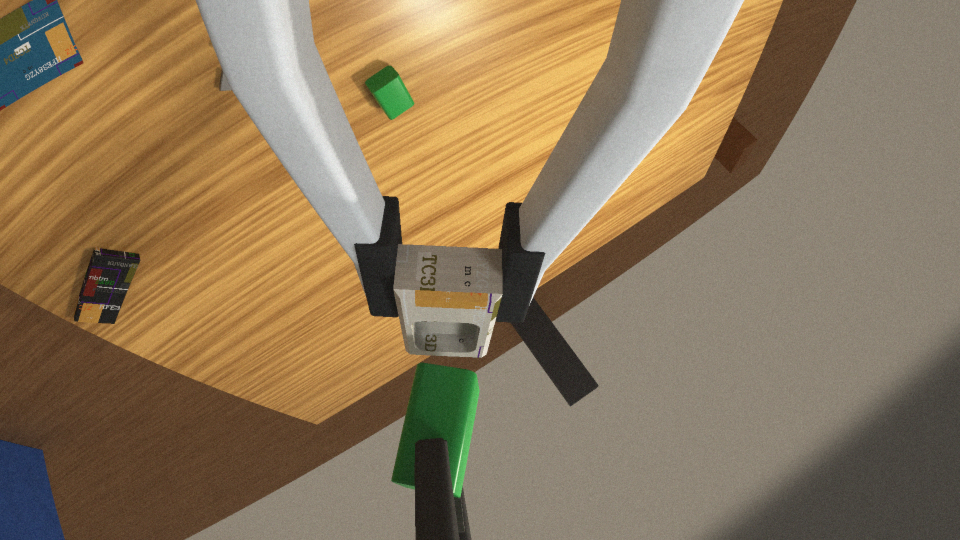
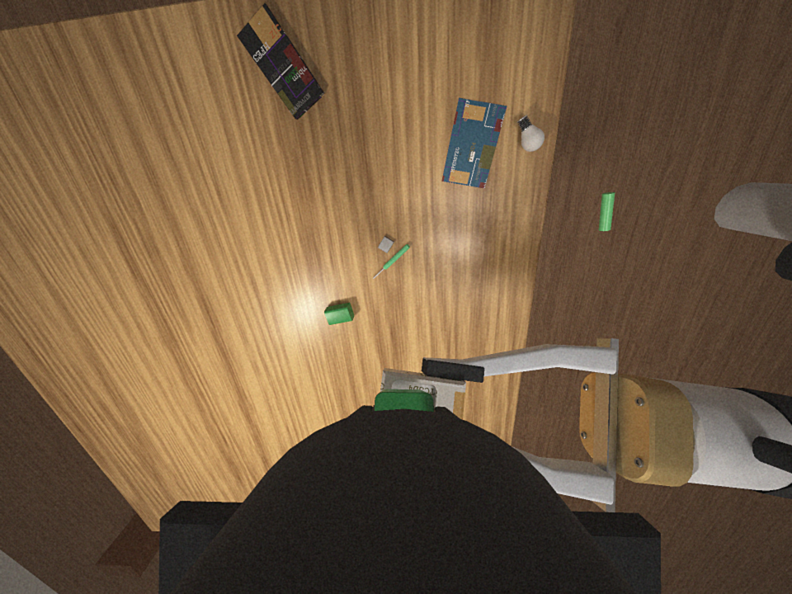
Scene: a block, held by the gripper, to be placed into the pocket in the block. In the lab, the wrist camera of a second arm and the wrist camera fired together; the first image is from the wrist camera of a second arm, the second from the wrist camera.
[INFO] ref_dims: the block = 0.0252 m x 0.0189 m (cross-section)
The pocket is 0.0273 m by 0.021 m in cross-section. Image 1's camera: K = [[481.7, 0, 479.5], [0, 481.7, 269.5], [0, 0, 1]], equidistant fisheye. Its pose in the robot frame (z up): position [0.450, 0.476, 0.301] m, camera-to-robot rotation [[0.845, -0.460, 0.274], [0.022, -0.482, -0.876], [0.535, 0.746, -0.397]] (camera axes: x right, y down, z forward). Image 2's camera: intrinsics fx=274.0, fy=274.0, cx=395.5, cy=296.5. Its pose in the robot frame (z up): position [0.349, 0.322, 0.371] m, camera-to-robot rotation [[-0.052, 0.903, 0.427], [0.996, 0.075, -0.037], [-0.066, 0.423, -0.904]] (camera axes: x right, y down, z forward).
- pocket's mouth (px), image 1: [445, 338]
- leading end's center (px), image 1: [449, 378]
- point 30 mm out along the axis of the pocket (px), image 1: [441, 430]
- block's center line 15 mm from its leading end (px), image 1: [440, 422]
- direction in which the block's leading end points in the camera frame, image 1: [0.17, -0.86, 0.49]
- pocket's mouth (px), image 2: [413, 400]
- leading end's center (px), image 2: [402, 407]
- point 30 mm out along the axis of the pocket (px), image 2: [415, 414]
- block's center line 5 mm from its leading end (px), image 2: [402, 408]
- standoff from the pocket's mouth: 12 mm
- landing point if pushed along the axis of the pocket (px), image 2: [402, 402]
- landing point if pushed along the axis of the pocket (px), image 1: [451, 344]

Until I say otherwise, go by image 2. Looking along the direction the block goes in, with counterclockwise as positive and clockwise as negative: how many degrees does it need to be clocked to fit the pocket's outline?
-7°

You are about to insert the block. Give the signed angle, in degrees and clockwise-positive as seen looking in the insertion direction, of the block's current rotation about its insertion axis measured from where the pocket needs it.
-7°

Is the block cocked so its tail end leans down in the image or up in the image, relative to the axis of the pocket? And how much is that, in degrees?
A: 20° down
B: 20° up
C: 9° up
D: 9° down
C

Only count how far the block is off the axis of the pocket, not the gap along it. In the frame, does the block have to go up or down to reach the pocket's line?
It has to go up in the frame.

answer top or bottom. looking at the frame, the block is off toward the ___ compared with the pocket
bottom
